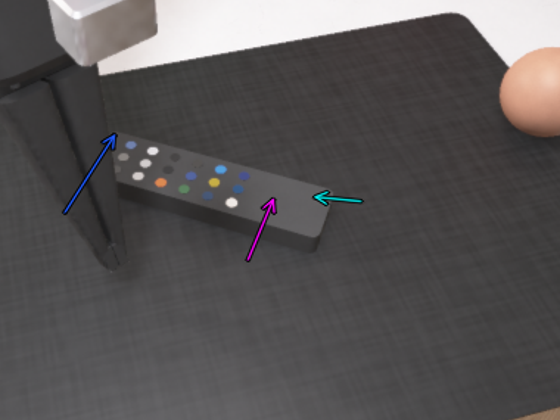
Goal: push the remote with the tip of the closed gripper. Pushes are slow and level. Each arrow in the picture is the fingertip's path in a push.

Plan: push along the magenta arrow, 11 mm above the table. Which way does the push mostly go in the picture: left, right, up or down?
up

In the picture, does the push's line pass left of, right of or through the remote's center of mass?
Right of it

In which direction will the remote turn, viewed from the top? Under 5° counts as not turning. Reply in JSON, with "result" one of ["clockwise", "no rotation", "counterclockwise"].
{"result": "counterclockwise"}
